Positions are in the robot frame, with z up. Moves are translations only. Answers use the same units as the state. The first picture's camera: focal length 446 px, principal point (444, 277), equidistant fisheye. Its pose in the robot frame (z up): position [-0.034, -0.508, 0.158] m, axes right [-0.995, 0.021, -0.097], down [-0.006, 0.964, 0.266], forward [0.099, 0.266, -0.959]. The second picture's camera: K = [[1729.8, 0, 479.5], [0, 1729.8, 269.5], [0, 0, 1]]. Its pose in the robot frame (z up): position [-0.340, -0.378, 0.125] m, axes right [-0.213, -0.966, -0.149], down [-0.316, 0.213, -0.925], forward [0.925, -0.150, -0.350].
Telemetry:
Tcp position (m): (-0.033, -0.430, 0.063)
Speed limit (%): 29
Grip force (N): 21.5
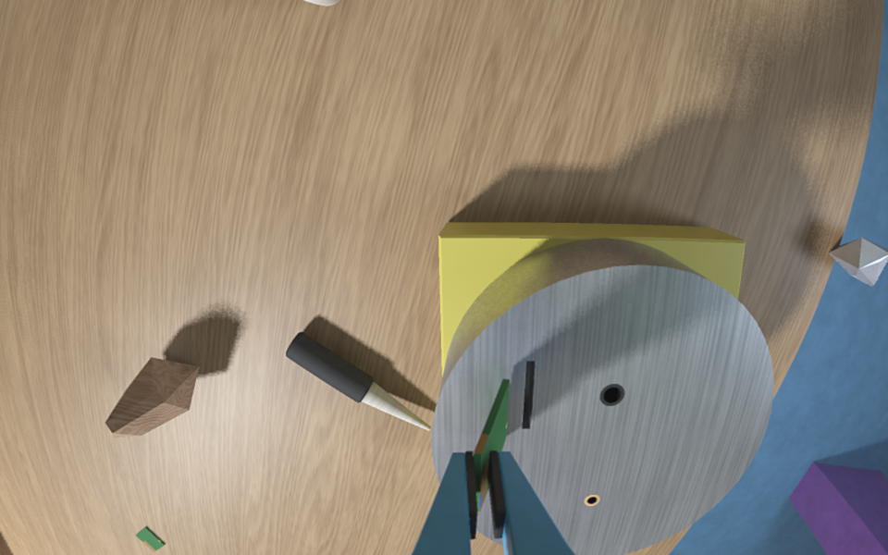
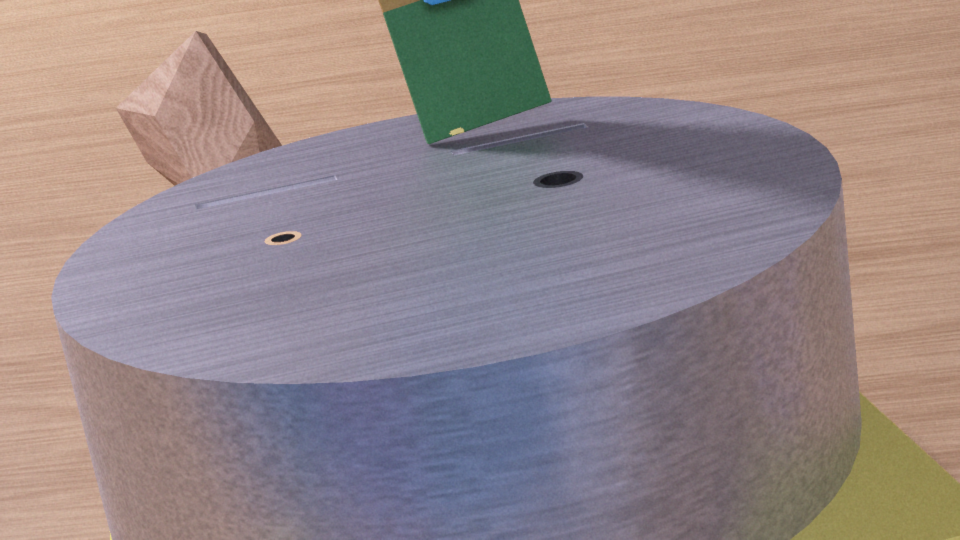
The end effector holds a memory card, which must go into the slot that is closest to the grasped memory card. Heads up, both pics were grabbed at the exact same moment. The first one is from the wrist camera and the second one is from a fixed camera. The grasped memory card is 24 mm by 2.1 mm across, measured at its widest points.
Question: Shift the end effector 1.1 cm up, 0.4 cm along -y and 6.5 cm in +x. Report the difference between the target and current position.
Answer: (0.065, -0.004, 0.011)
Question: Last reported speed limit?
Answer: 29%
